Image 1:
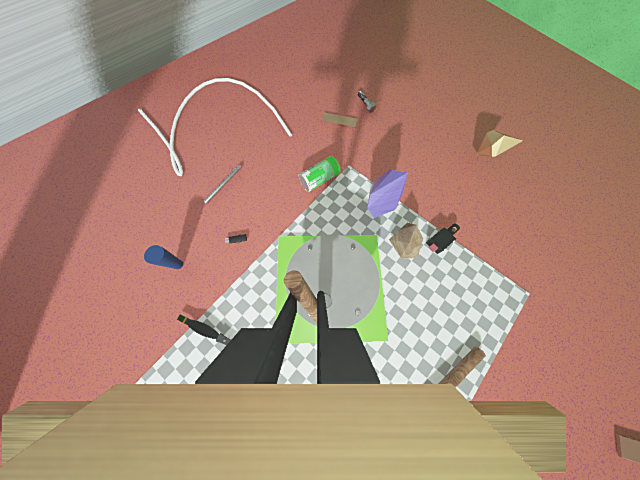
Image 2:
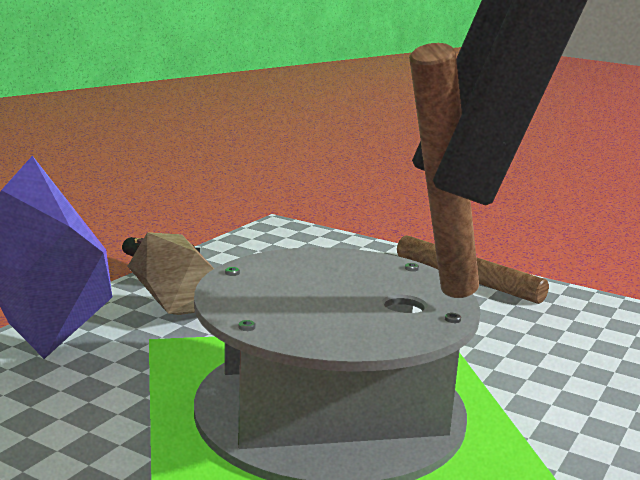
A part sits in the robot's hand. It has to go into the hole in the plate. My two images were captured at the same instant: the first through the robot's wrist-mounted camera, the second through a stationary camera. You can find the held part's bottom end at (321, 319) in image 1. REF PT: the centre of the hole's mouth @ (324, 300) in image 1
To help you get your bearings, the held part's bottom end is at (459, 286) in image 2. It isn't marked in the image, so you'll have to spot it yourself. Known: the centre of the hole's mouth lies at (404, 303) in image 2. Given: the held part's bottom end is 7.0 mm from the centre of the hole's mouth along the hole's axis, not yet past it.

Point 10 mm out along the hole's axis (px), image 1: (325, 299)
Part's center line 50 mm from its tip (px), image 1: (306, 298)
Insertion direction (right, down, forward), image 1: [-0.02, 0.32, 0.95]
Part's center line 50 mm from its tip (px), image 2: (444, 157)
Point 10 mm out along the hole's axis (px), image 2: (407, 275)
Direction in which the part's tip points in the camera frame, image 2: [0.19, 0.79, 0.59]
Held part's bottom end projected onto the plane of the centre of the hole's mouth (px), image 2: (457, 306)
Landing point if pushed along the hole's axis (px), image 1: (321, 319)

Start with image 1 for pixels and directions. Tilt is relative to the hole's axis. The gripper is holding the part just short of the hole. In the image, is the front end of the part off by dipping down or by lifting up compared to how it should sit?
down

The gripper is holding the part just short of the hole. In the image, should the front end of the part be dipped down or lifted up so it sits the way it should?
up

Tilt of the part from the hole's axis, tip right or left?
Right

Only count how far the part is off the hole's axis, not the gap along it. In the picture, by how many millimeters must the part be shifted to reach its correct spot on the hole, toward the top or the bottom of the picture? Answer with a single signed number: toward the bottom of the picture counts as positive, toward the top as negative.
-17 mm

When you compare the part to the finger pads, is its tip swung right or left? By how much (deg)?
Right, 14°

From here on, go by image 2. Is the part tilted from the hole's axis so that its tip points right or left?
Right

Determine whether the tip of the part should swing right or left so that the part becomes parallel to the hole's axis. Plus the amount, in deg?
Left, 11°
